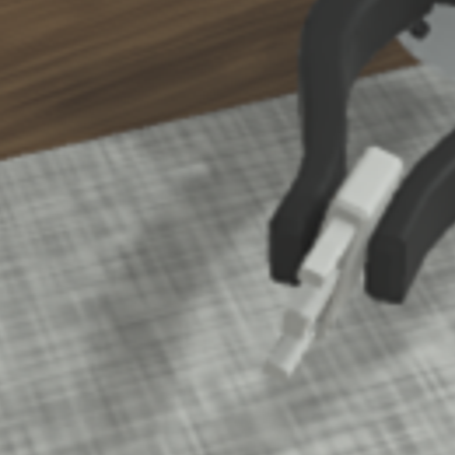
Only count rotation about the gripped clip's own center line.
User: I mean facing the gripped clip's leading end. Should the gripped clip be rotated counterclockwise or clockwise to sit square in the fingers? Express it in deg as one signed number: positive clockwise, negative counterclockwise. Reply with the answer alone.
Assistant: -18
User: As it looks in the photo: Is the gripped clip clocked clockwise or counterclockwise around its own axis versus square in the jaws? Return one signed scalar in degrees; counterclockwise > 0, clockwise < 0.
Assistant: -18
